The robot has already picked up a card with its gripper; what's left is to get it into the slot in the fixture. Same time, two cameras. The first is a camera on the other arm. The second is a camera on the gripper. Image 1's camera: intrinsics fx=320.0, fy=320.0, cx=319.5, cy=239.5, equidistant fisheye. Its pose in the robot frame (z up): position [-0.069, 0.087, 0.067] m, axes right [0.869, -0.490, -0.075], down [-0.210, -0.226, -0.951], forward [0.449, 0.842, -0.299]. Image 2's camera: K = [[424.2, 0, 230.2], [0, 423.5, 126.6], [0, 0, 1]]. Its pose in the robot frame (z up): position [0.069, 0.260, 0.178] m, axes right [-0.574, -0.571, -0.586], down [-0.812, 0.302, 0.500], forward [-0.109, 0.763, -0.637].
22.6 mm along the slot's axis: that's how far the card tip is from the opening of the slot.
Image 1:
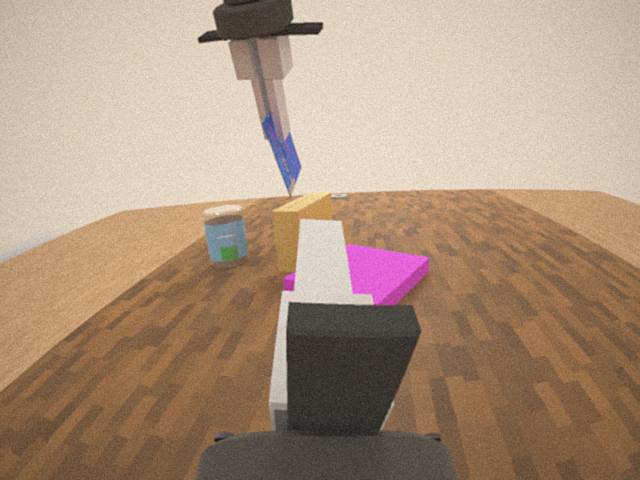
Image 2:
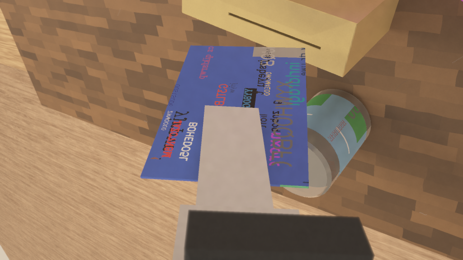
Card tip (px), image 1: (296, 181)
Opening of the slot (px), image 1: (298, 202)
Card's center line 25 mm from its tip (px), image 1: (289, 162)
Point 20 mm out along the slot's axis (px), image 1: (296, 184)
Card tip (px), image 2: (246, 47)
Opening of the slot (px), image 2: (272, 30)
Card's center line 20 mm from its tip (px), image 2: (242, 70)
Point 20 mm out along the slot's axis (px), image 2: (250, 45)
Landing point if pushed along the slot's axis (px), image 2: (272, 30)
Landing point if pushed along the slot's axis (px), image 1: (298, 202)
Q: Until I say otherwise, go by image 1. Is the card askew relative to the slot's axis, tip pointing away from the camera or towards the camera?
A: Away
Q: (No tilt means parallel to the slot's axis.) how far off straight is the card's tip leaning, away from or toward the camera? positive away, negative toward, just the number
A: +27°
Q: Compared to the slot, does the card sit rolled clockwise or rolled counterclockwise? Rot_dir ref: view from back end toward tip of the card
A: Counterclockwise
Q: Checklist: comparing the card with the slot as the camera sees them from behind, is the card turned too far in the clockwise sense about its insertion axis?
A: No
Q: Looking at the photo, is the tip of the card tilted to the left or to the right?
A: To the right.
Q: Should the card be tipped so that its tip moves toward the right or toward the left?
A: Its tip should move toward the left.
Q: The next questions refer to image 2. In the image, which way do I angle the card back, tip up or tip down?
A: Tip down
